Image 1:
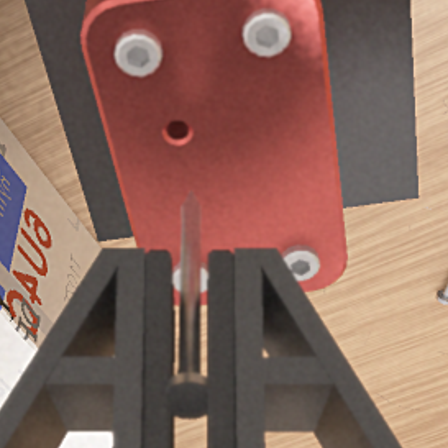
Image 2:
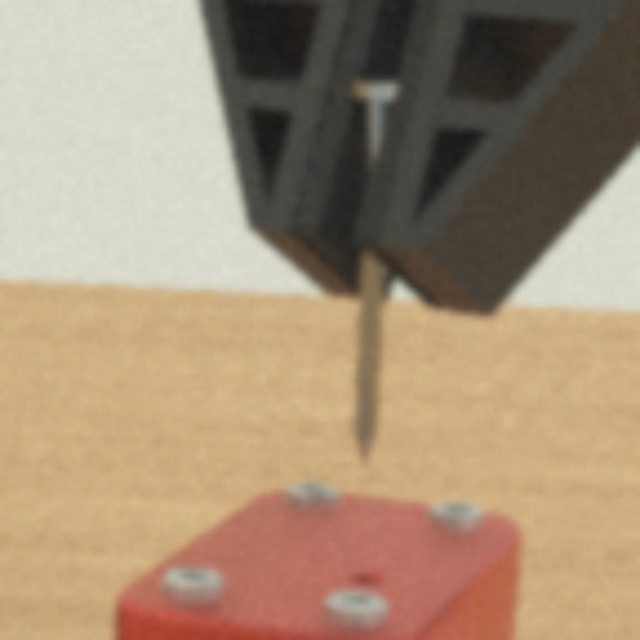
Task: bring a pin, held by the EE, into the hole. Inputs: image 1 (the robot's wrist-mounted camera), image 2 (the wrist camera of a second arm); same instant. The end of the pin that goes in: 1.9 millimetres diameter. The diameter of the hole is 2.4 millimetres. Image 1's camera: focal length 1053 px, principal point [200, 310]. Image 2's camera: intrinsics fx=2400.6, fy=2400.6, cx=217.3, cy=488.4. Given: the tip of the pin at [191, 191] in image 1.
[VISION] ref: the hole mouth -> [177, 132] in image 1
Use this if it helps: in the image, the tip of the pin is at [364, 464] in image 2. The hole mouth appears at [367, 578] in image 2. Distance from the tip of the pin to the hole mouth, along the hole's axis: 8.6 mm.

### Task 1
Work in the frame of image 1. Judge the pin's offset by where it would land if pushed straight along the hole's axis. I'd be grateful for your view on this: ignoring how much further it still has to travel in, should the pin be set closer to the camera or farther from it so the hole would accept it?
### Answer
closer

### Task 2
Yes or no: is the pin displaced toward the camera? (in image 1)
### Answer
No

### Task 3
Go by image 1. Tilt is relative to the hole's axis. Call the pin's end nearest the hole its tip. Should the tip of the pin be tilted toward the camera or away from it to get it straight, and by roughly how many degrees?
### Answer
Toward the camera, 2.4°

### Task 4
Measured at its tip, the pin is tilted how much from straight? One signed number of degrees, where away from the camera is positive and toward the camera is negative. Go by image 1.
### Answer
+2.4°
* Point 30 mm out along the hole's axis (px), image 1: [171, 332]
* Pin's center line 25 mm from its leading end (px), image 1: [189, 365]
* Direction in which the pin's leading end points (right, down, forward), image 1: [0.00, -0.64, 0.77]
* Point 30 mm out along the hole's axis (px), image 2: [392, 187]
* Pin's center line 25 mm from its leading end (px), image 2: [378, 137]
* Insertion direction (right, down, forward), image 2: [-0.05, 0.97, 0.25]
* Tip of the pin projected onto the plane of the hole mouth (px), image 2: [357, 571]
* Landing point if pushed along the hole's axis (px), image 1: [192, 143]

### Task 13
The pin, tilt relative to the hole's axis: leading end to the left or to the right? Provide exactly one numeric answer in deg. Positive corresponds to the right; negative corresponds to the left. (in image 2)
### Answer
+1.1

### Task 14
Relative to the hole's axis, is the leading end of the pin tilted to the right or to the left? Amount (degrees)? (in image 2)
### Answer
Right, 1.1°

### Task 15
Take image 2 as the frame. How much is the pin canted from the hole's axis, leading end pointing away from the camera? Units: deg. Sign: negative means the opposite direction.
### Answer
+2.2

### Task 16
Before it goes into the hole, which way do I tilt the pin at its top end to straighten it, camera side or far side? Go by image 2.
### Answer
Far side
